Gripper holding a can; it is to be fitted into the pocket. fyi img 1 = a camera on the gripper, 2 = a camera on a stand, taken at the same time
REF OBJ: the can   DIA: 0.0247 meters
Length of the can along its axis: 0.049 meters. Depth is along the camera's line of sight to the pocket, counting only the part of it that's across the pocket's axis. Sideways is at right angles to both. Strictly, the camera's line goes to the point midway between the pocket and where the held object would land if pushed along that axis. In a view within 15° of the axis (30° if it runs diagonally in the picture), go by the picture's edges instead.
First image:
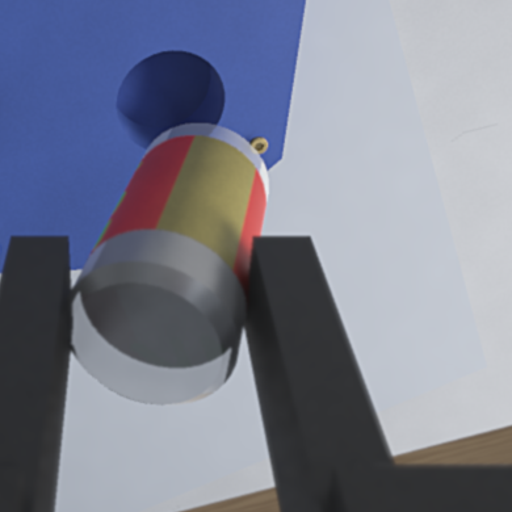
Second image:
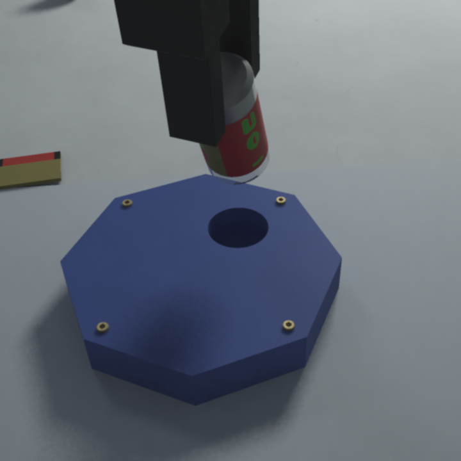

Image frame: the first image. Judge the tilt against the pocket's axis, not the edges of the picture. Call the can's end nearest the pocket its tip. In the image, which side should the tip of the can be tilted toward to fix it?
Left

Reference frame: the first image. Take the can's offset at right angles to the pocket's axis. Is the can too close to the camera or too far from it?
Too far
